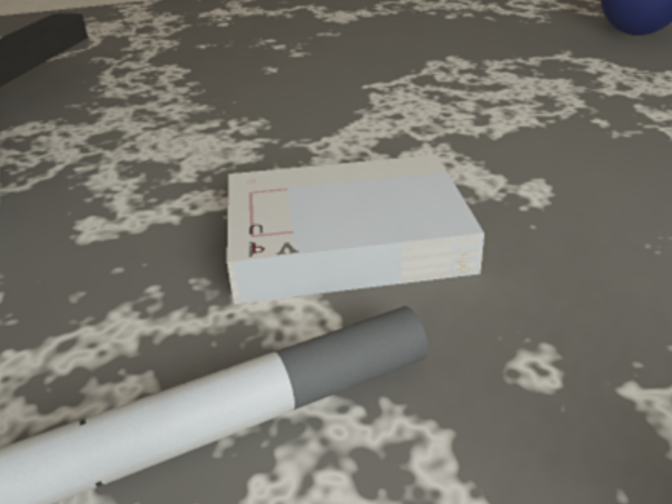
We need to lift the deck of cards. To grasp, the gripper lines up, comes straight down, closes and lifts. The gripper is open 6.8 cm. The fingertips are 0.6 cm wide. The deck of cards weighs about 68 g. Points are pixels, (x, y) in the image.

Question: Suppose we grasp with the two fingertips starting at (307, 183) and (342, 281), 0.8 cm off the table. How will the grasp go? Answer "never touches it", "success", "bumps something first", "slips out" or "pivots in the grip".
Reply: success
